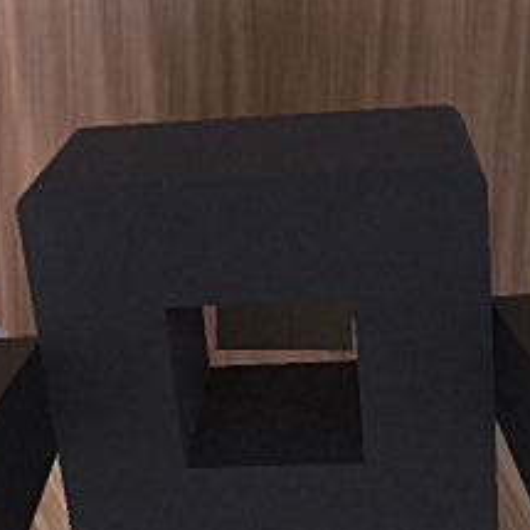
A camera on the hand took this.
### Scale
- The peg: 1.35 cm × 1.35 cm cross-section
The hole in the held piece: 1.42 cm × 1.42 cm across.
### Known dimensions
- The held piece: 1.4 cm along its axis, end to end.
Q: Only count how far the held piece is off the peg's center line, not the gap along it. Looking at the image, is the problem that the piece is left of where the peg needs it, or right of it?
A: It's left of it.

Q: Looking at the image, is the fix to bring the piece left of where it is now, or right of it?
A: The fix is to bring it right.

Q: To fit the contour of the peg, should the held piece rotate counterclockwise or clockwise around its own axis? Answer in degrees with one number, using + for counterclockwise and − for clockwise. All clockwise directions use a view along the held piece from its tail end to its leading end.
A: -6

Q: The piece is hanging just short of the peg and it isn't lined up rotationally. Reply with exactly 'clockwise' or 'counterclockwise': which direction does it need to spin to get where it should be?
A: clockwise

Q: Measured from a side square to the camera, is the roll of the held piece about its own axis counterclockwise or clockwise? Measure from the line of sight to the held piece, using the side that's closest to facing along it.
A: Counterclockwise

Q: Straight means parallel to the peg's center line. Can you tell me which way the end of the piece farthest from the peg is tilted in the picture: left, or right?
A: Left

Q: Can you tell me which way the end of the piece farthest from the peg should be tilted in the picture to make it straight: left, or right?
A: Right

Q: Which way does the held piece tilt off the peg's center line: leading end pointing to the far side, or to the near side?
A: Near side

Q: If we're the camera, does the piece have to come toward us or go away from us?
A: away from us

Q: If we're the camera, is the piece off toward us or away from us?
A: toward us
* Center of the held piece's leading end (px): (278, 294)
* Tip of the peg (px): (284, 285)
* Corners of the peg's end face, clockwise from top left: (215, 218), (356, 219), (352, 350), (215, 349)
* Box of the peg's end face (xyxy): [215, 218, 356, 350]
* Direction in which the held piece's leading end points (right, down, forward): [0.06, -0.26, 0.96]
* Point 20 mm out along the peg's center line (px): (288, 386)
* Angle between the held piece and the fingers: 8 degrees
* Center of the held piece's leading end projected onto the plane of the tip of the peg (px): (278, 270)
